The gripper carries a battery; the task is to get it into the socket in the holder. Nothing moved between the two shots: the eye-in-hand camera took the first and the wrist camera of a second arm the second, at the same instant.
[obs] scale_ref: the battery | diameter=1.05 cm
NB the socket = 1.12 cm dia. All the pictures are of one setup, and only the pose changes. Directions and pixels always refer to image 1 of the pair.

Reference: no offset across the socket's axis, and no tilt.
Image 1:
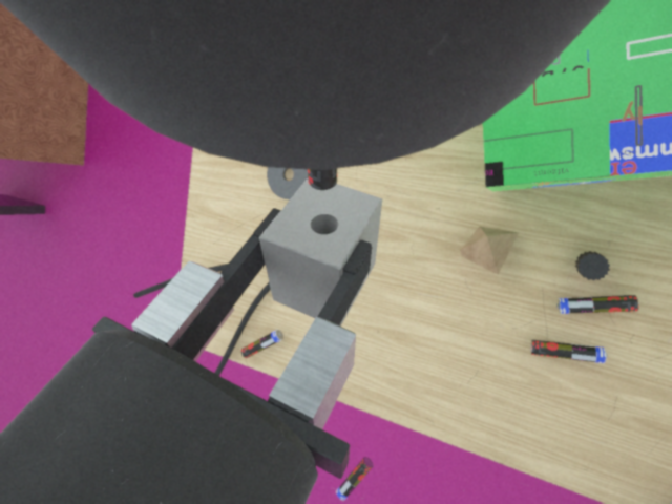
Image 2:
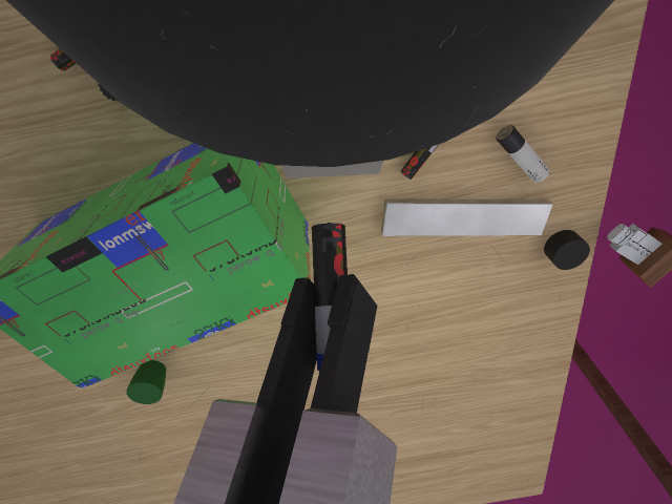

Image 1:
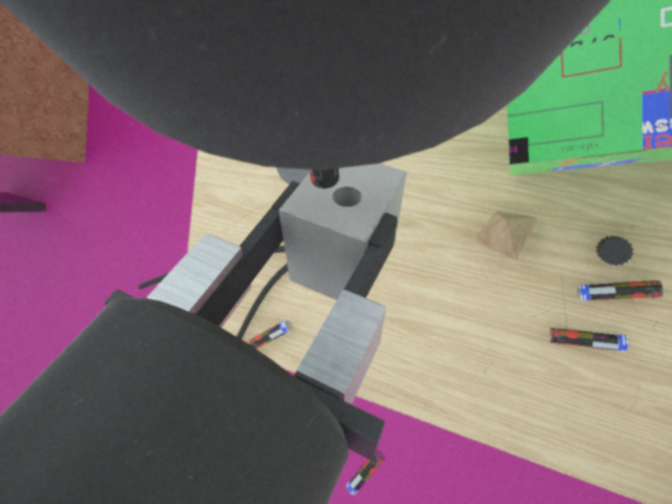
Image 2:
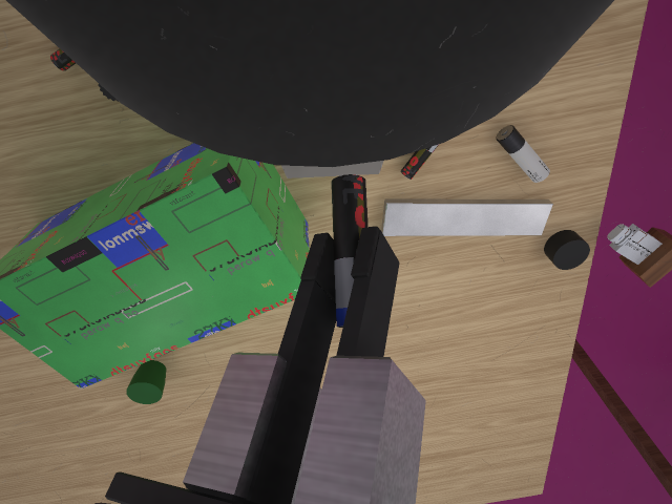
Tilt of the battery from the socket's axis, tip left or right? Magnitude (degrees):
1 degree right
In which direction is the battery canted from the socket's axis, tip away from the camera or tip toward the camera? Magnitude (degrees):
4 degrees away
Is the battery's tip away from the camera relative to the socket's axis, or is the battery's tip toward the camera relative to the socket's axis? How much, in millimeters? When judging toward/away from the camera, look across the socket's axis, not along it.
1.0 mm toward
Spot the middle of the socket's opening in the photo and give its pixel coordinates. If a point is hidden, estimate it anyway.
(347, 196)
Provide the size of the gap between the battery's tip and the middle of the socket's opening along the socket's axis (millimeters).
9.6

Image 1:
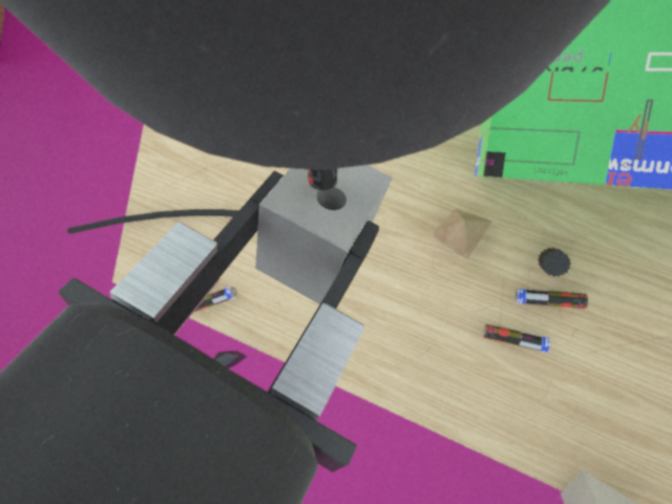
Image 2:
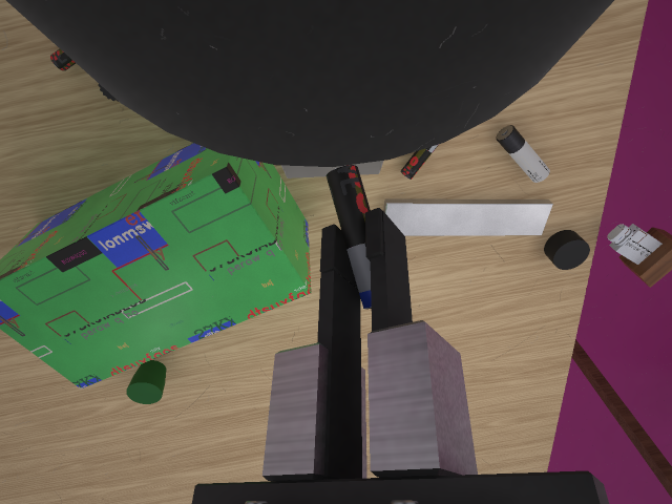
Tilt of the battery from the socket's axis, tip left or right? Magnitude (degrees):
12 degrees right
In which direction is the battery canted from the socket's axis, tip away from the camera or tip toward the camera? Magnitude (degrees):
4 degrees toward
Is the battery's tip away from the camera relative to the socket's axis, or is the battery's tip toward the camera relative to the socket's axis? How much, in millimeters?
2.2 mm away
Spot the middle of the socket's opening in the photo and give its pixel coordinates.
(331, 198)
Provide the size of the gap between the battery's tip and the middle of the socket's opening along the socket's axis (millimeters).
5.0

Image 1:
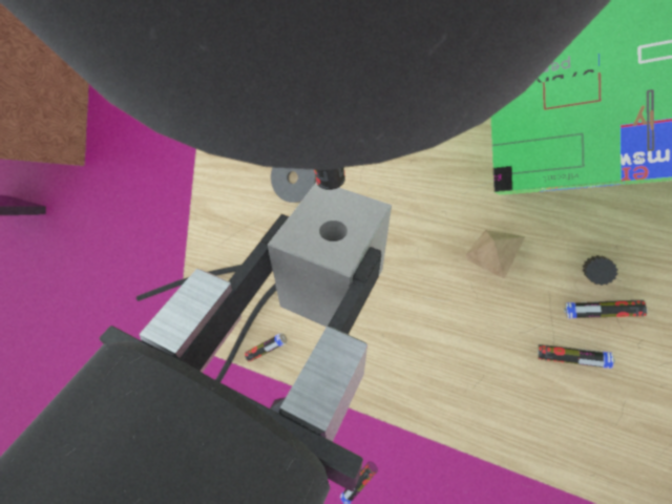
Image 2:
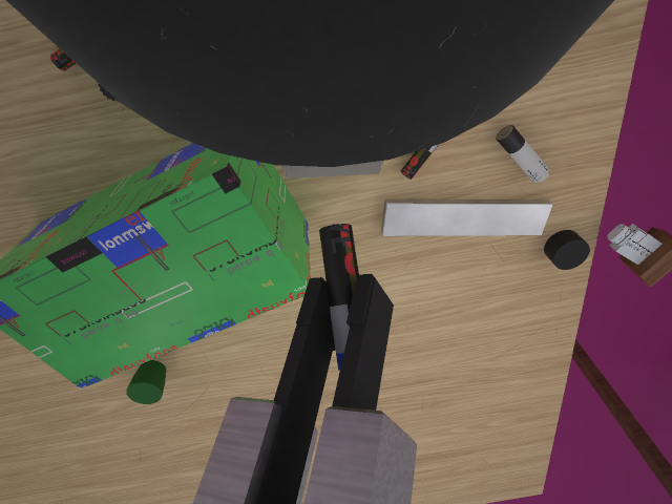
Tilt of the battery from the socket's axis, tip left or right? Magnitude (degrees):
6 degrees right
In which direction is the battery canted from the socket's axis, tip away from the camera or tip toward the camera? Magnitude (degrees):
0 degrees
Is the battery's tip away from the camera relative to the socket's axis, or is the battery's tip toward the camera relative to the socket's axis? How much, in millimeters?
3.6 mm away
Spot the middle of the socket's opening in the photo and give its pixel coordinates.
(333, 230)
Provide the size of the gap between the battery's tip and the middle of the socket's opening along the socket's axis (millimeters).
22.7
